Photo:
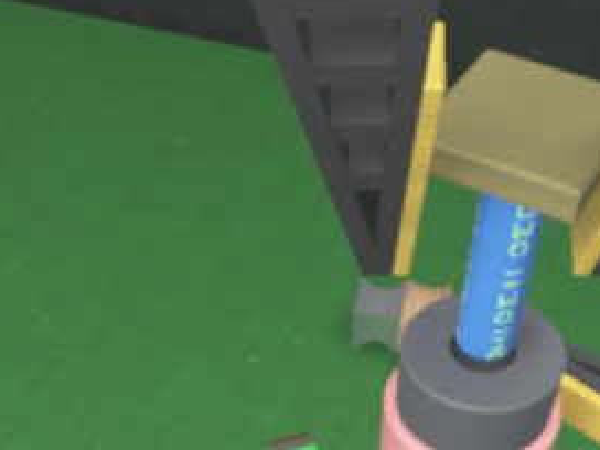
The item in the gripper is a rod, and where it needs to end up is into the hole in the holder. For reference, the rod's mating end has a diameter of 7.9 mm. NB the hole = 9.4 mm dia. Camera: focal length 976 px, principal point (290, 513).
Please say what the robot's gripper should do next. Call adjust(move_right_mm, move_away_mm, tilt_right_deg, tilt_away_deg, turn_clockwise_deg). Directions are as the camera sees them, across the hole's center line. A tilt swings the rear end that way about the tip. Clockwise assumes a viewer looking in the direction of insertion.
adjust(0.0, 0.0, 0, 0, 0)
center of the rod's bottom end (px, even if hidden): (484, 340)
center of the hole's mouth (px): (483, 347)
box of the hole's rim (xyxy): [449, 323, 517, 372]
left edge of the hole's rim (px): (449, 342)
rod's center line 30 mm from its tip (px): (523, 147)
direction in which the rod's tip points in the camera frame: [0.02, 0.57, 0.82]
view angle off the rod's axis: 46°
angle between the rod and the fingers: 21°
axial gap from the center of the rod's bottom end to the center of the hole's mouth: 1.3 mm
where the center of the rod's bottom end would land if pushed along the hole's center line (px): (483, 347)
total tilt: 0°
